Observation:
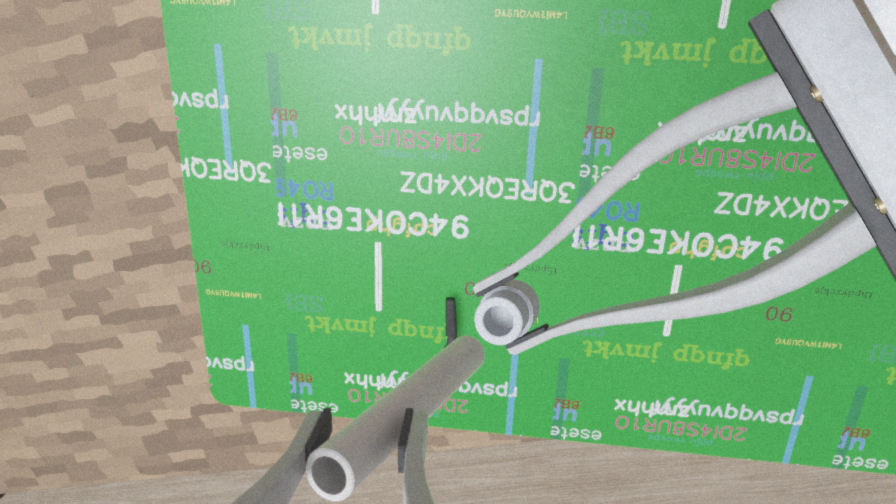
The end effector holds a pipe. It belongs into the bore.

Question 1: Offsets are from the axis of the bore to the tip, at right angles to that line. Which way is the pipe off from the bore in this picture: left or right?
right
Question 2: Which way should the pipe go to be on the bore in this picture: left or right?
left
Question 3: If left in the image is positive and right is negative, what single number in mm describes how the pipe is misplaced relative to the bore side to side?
-2.7 mm
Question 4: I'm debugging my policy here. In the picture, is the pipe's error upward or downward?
Upward
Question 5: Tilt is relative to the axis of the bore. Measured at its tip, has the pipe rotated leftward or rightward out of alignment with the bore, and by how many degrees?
Rightward, 4°
